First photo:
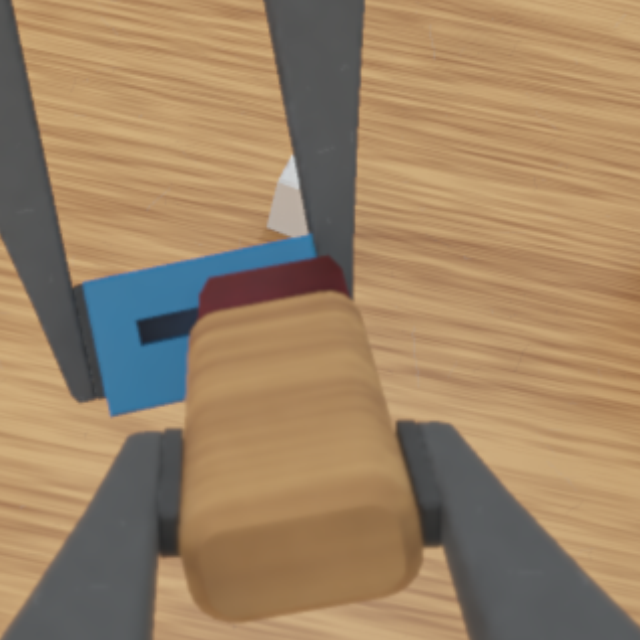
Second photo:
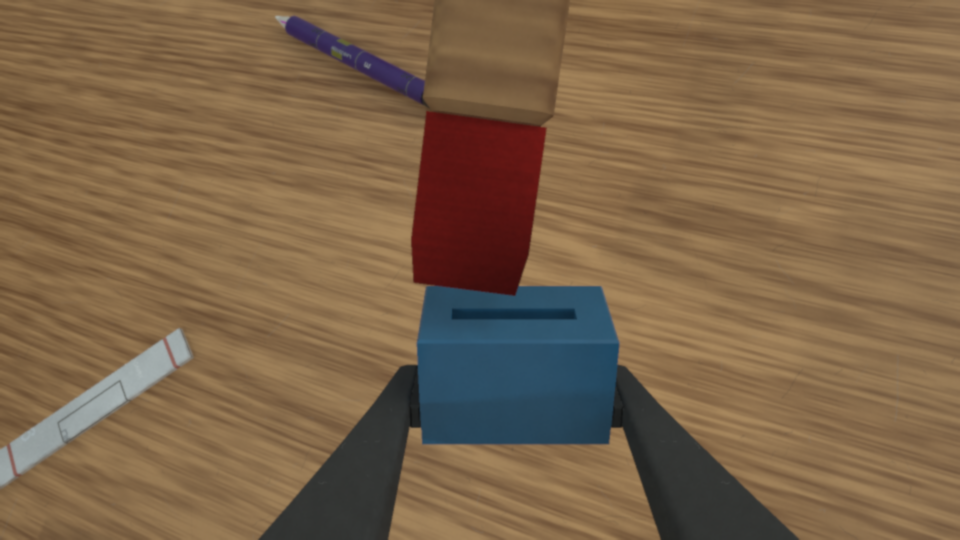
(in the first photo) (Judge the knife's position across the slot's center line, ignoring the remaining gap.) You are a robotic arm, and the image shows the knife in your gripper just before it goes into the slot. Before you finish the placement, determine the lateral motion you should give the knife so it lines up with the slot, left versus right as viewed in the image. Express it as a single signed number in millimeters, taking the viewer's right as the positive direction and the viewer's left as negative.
-8.1 mm
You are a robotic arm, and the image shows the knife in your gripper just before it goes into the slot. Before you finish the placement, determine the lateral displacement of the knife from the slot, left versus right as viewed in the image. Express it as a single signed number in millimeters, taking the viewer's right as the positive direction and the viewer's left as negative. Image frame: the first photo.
+8.1 mm
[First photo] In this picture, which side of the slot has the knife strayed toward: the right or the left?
It has strayed toward the right.
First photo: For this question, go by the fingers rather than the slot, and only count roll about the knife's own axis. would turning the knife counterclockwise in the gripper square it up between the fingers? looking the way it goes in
no
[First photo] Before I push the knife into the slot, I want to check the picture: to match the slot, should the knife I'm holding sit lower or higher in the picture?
lower
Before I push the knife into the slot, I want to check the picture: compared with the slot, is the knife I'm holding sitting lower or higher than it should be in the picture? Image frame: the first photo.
higher
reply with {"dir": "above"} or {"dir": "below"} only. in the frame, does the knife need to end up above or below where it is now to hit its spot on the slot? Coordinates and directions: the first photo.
{"dir": "below"}
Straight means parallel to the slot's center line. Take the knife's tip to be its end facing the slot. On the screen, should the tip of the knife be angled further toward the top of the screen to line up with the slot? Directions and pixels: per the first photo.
No
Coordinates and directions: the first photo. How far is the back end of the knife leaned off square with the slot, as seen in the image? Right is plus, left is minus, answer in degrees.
-3°
